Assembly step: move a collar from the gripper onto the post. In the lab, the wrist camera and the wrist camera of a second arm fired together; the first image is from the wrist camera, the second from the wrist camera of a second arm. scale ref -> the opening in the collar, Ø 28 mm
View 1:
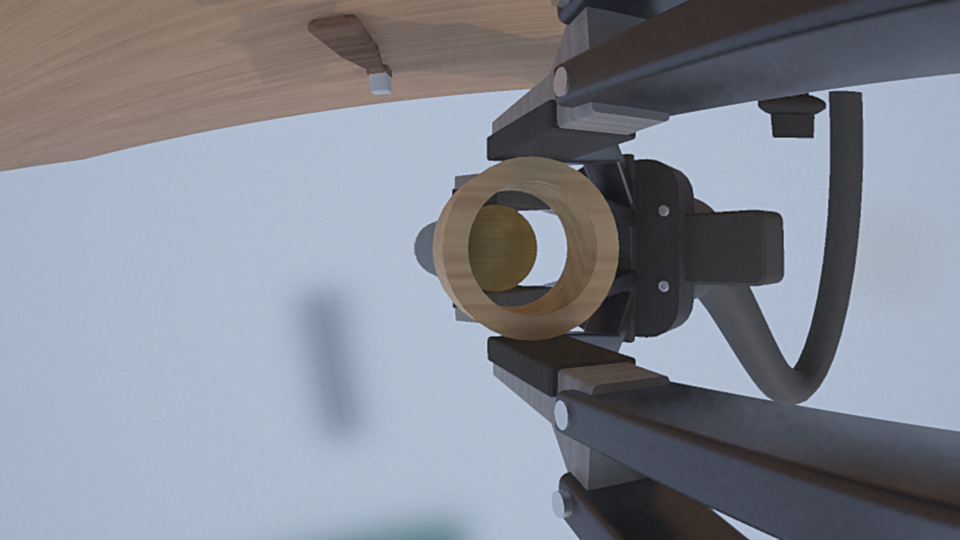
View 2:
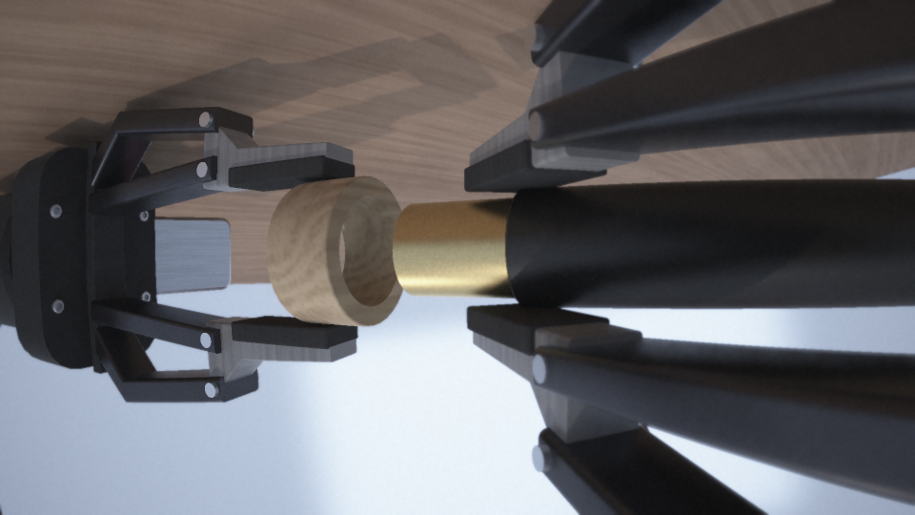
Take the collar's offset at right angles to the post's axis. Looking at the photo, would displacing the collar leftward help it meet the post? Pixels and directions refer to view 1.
Yes
